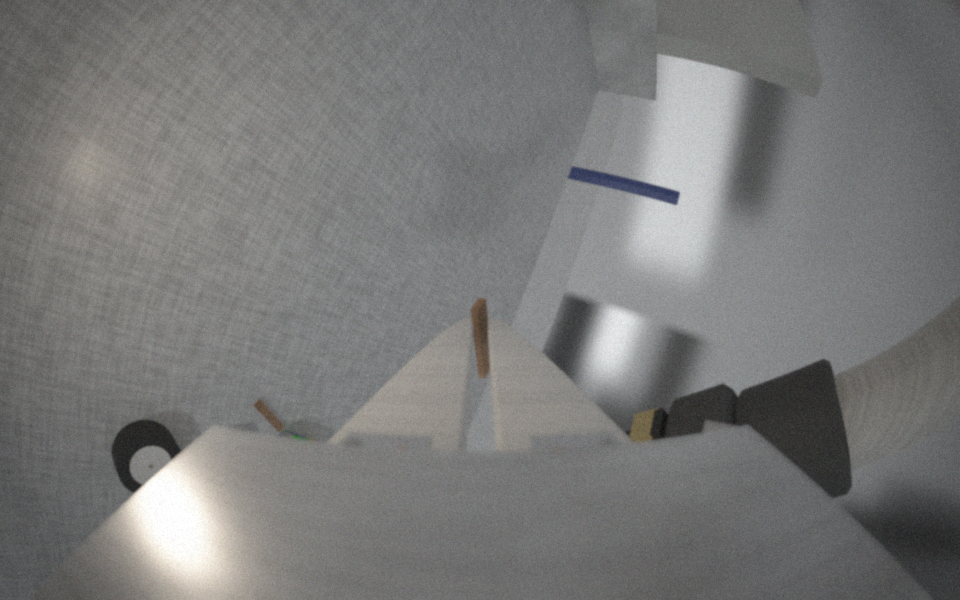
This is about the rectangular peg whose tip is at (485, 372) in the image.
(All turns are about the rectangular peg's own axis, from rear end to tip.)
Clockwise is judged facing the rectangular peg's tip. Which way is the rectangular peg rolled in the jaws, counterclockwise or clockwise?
counterclockwise

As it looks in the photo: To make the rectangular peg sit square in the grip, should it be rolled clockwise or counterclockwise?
counterclockwise

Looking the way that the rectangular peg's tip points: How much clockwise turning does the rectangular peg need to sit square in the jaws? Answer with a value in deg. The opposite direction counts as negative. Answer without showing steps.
-27

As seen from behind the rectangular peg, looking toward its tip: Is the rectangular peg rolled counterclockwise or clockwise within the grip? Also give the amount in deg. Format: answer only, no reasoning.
27° clockwise

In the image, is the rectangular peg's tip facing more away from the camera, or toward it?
away
